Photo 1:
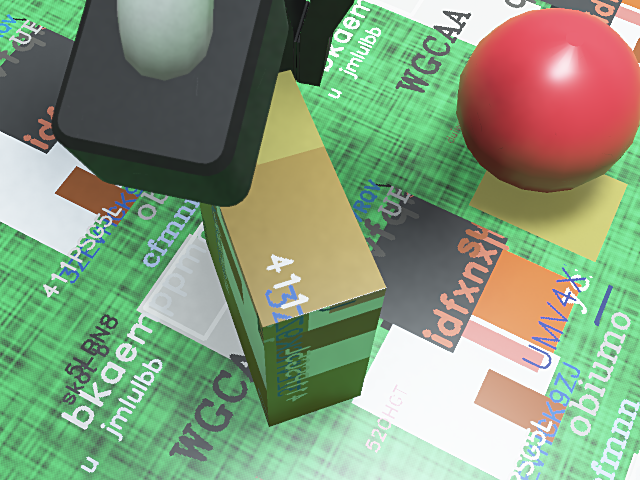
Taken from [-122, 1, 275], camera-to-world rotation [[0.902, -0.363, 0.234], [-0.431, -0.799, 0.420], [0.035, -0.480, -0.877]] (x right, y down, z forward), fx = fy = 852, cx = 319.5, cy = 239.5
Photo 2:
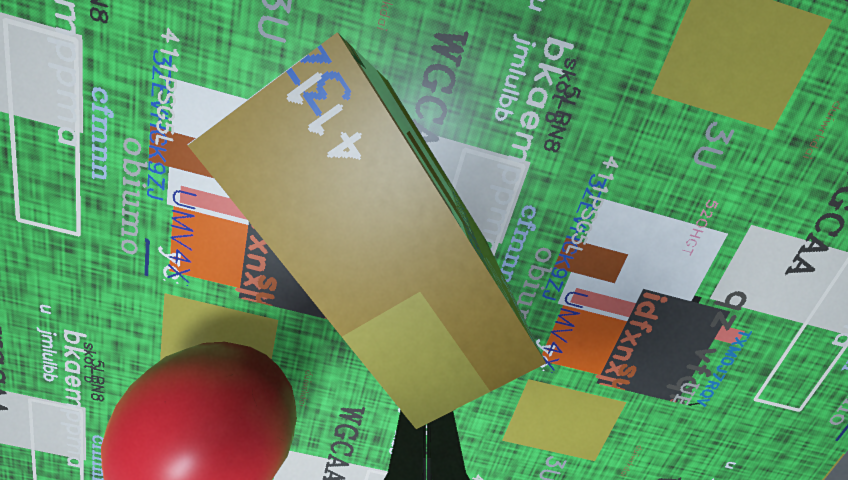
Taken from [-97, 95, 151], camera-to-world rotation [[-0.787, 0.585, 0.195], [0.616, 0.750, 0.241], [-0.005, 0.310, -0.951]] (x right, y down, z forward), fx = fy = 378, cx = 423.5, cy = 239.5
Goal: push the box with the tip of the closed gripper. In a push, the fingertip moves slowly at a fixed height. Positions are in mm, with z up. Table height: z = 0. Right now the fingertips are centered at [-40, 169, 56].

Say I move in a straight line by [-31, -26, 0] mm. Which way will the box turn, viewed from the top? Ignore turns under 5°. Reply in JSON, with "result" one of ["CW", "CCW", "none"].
{"result": "CCW"}
